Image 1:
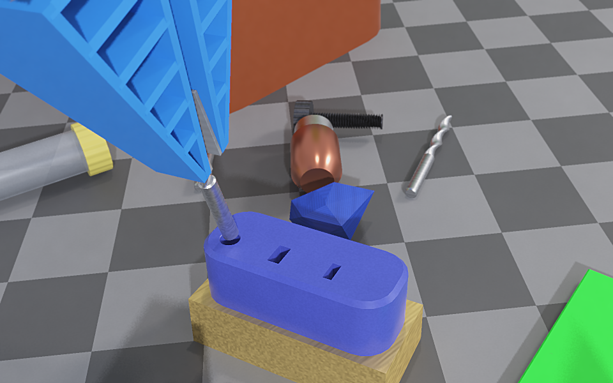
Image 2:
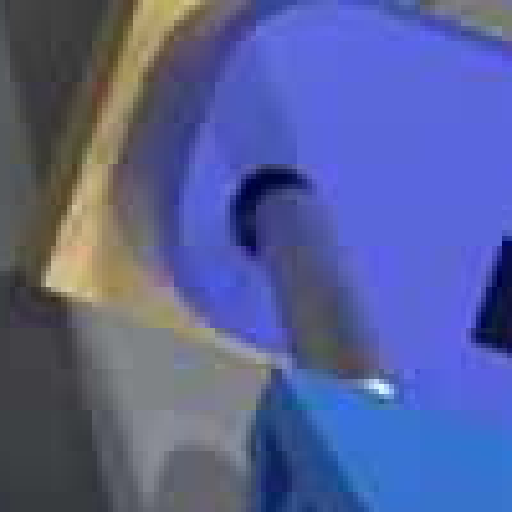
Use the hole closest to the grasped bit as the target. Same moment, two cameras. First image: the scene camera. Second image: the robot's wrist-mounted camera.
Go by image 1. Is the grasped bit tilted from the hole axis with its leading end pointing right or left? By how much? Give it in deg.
Right, 11 deg
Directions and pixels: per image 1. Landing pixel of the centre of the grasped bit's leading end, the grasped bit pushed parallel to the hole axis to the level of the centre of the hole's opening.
(231, 238)
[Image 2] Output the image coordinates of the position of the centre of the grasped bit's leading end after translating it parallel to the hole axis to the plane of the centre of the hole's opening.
(284, 215)
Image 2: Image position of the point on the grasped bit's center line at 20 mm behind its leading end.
(334, 352)
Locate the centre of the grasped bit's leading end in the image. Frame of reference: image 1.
(230, 234)
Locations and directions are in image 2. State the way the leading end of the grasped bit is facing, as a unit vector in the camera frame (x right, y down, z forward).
[0.00, -0.27, 0.96]
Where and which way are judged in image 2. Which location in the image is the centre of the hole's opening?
(276, 214)
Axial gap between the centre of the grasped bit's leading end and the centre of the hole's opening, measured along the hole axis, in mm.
1.9 mm
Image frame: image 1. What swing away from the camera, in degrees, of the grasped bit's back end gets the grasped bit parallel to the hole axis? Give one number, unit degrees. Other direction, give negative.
+17
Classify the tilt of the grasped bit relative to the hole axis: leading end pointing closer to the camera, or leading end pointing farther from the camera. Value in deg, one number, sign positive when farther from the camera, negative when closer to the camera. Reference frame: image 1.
+17
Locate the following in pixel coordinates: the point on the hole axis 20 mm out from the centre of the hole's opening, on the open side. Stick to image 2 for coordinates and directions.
(351, 244)
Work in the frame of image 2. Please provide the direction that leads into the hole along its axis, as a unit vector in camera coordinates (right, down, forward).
[-0.10, 0.06, 0.99]
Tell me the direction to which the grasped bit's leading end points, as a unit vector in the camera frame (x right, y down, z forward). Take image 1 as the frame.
[0.17, 0.60, 0.78]
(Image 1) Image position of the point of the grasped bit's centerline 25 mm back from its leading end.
(210, 188)
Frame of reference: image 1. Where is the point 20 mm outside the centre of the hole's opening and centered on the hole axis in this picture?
(224, 188)
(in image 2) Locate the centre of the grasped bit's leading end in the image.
(290, 218)
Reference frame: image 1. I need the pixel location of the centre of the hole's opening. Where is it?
(229, 238)
